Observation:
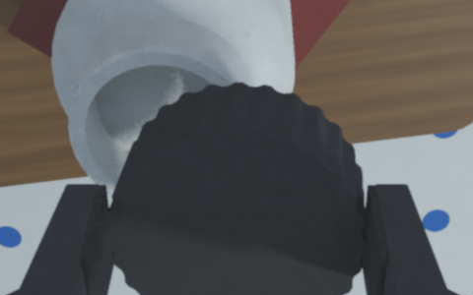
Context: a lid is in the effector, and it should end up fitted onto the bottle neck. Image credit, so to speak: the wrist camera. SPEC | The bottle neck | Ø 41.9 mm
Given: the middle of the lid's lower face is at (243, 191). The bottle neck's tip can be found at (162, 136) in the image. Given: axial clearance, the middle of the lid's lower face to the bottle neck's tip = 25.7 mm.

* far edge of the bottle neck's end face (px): (157, 210)
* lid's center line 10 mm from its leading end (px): (239, 220)
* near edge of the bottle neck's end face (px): (168, 52)
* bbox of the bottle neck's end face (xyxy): [71, 52, 252, 210]
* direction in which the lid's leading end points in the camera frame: [0.08, -0.59, 0.81]
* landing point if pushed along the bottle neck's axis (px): (245, 127)

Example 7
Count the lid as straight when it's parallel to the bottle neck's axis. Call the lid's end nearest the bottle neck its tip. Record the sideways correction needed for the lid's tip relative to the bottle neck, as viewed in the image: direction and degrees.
Left, 5°

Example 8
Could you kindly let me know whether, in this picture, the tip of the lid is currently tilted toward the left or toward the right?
The tip is tilted toward the right.

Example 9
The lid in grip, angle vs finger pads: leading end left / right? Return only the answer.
right

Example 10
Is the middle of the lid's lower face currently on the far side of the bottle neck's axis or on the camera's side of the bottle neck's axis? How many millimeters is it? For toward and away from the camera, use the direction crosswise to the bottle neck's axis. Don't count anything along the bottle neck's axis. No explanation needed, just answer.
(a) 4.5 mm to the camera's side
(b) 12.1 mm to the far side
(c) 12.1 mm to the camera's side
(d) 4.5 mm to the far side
a

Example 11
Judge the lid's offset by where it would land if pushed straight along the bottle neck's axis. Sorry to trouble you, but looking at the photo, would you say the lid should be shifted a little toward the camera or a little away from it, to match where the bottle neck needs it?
away
